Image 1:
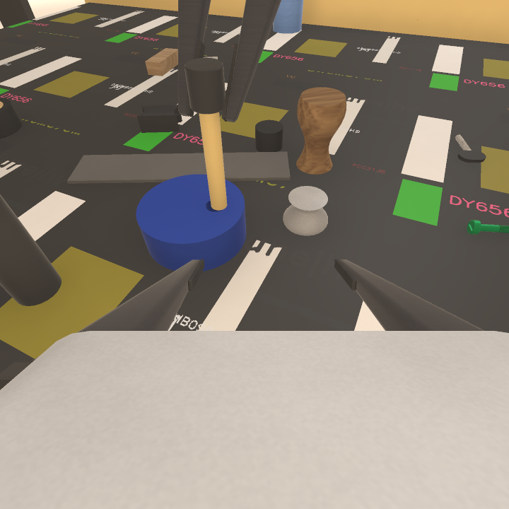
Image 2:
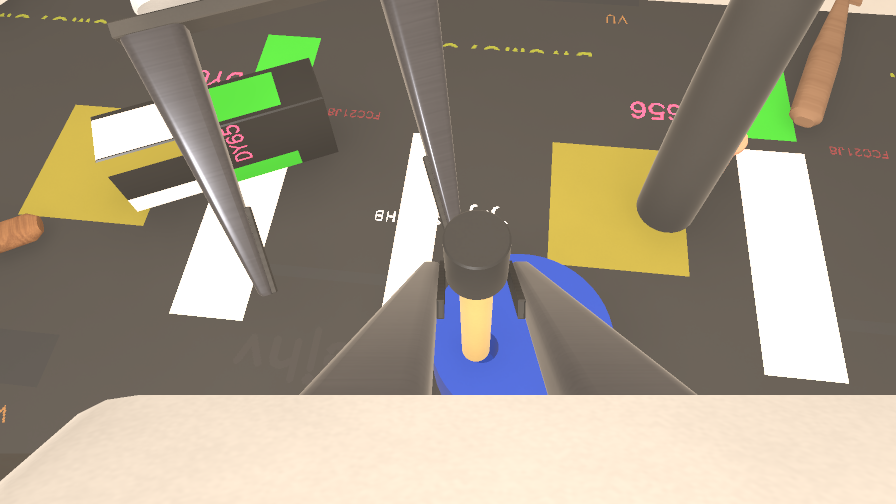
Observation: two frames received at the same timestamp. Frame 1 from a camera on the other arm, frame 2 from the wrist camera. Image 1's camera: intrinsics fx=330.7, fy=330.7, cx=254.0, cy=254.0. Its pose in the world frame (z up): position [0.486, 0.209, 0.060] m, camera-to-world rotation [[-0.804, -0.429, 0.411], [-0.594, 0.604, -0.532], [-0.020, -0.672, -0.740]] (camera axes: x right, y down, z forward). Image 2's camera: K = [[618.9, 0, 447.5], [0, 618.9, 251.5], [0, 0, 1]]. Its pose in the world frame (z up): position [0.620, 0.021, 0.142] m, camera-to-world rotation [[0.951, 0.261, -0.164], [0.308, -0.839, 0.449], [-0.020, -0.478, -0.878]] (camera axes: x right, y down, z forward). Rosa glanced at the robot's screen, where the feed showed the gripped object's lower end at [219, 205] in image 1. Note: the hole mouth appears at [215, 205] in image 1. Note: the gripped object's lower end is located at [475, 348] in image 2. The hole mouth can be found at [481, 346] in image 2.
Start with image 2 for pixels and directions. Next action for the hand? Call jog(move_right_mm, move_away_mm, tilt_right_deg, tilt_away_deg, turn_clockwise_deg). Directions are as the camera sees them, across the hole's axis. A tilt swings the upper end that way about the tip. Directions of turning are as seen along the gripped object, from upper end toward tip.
jog(2.0, 0.9, 1, 0, 0)
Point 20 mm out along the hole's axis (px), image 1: [211, 178]
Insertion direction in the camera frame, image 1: [0.02, 0.67, 0.74]
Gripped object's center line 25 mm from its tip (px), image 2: [476, 321]
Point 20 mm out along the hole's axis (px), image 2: [483, 325]
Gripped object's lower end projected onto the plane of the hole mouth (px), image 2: [475, 348]
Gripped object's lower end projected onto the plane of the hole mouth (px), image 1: [219, 205]
